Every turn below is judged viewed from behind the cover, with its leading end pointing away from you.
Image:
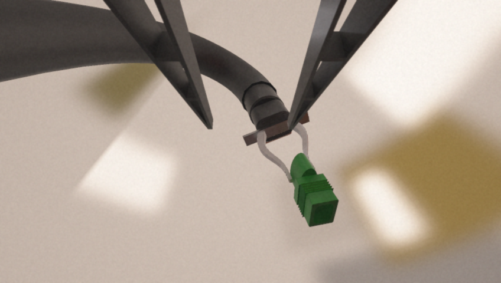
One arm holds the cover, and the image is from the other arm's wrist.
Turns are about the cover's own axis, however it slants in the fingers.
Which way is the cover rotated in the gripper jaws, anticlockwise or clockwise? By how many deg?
16° anticlockwise
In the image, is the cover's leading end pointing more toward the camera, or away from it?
toward
